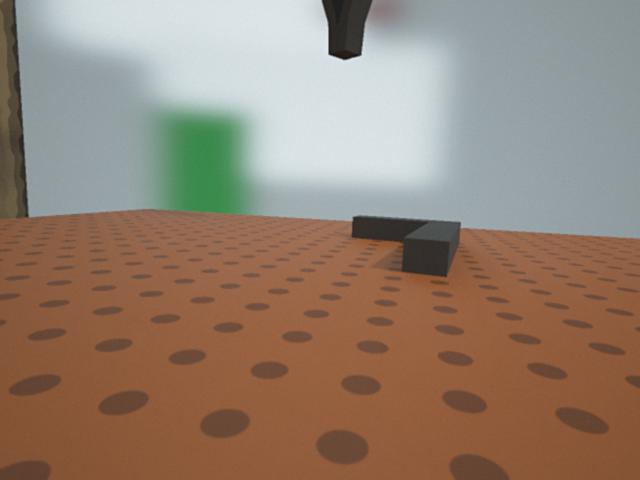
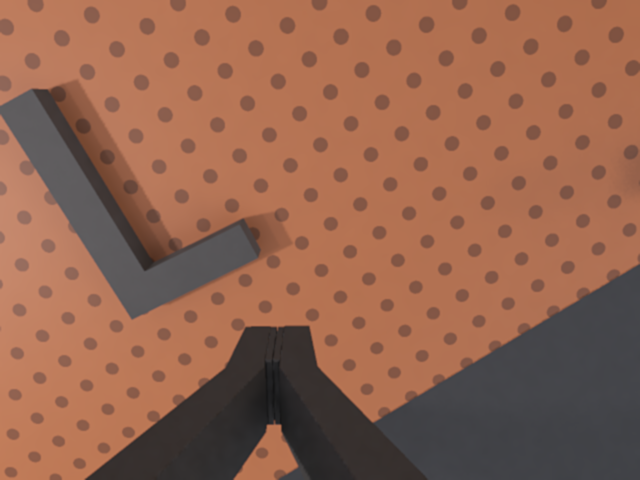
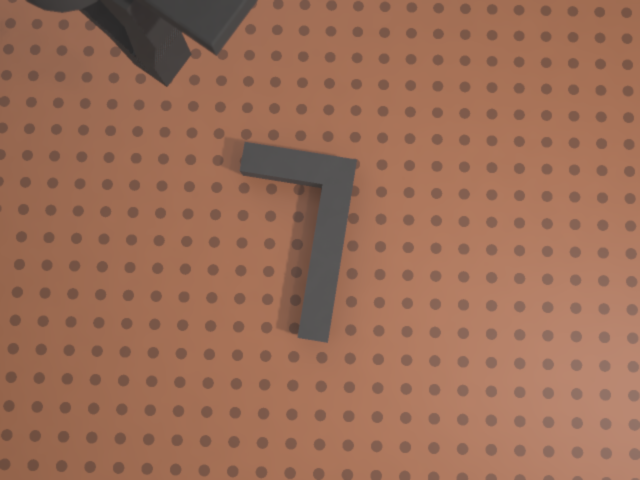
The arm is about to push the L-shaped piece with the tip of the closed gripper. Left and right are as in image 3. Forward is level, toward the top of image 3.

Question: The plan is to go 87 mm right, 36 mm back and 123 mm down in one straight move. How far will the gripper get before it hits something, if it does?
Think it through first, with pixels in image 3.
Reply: Path of the gripper's tip: (162, 59) to (352, 192)
Height above the table: 133 mm to 10 mm
After 149 mm, a finger hits the L-shaped piece at (338, 199).
Answer: About 149 mm
